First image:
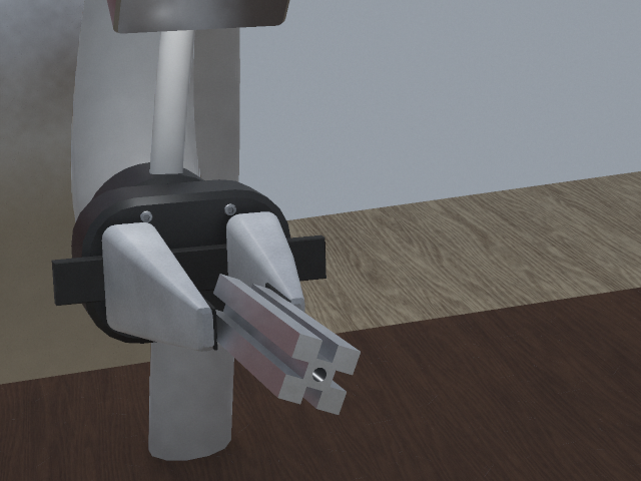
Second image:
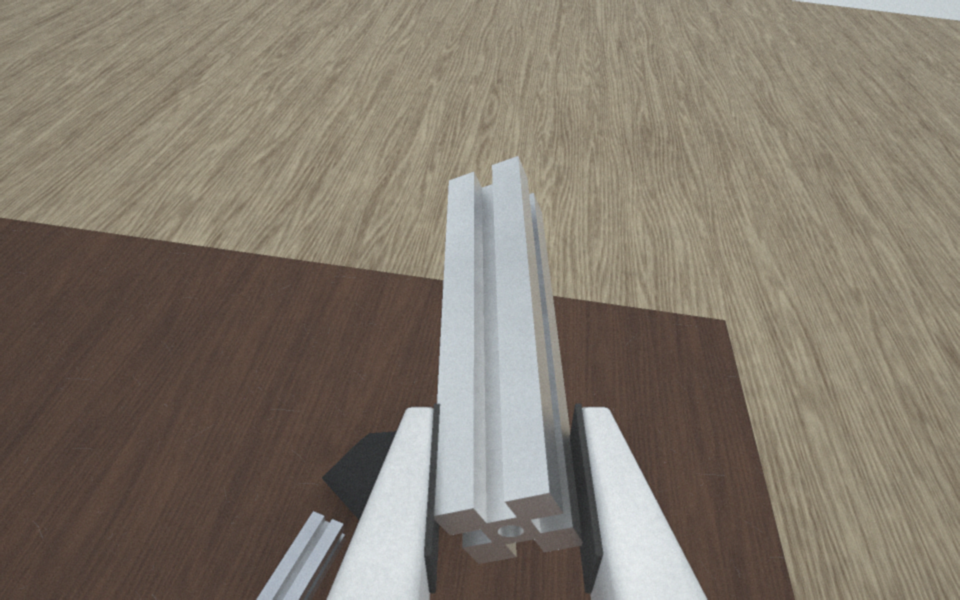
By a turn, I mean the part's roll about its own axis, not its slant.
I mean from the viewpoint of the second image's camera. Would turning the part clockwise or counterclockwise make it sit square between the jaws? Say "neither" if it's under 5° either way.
clockwise
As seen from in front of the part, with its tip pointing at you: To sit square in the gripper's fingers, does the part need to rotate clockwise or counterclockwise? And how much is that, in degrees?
counterclockwise, 22°
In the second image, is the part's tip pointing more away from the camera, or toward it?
away
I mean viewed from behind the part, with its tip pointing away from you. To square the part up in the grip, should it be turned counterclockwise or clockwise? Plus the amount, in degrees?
clockwise, 22°
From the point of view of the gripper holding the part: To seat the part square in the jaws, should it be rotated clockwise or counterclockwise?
clockwise
